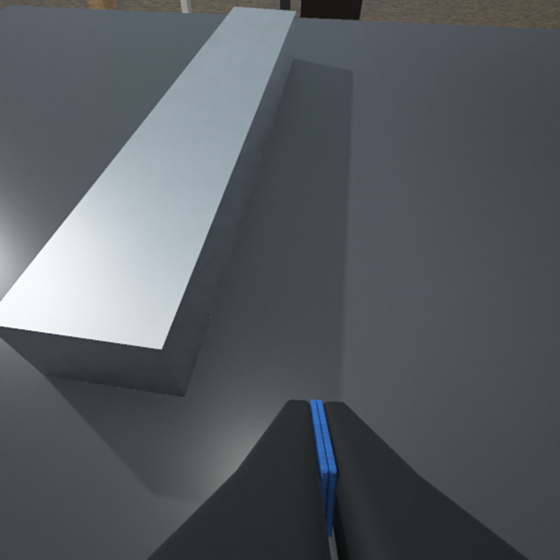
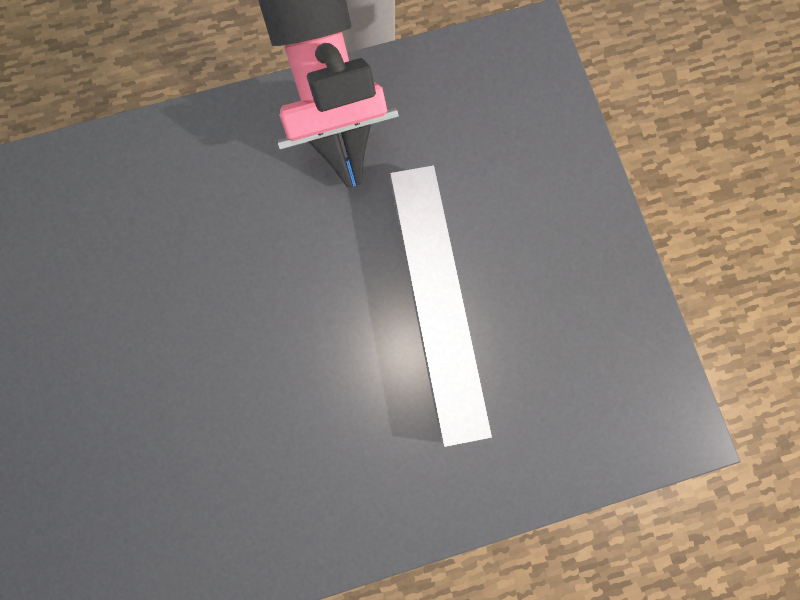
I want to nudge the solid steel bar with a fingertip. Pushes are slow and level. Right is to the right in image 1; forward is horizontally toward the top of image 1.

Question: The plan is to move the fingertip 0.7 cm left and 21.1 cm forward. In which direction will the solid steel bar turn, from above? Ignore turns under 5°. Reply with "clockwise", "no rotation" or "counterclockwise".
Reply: no rotation
